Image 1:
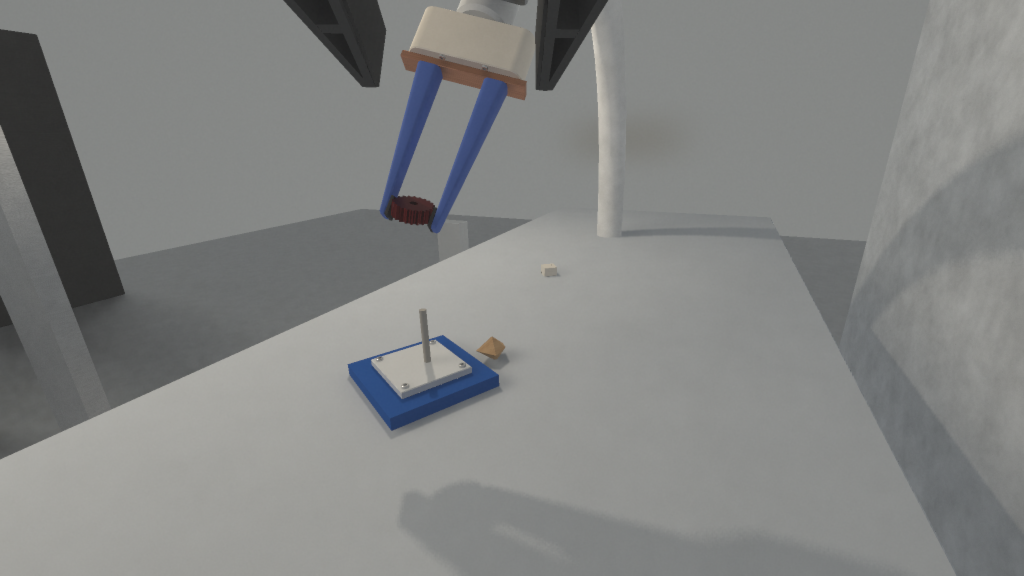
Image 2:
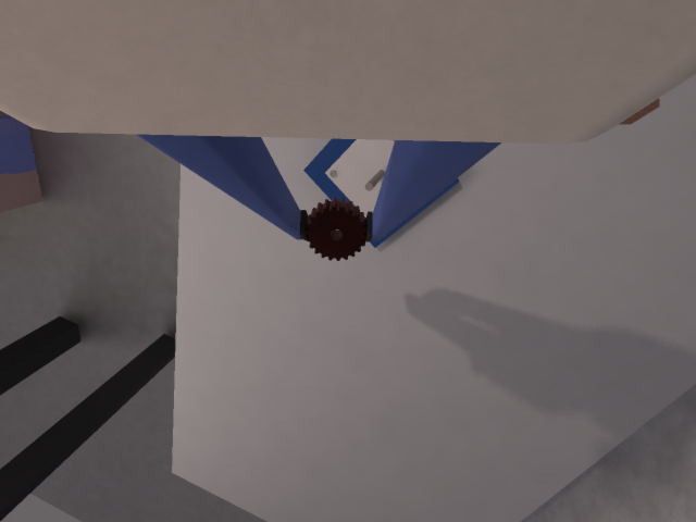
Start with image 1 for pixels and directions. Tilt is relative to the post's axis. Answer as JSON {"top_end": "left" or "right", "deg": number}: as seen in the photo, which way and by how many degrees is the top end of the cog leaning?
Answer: {"top_end": "right", "deg": 10.7}
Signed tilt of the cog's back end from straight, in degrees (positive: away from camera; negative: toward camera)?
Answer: -12.8°
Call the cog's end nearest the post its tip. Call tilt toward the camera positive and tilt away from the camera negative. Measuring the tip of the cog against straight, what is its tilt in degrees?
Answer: -12.8°
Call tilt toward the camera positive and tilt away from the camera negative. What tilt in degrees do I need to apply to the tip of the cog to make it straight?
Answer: +12.8°
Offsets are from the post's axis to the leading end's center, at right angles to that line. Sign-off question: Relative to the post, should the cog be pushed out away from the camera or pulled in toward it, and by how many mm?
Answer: Out away from the camera, 1.9 mm
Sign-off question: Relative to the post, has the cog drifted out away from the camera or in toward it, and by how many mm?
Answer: In toward the camera, 1.9 mm
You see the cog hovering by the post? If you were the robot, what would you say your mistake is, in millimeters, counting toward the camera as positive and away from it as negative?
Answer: +1.9 mm
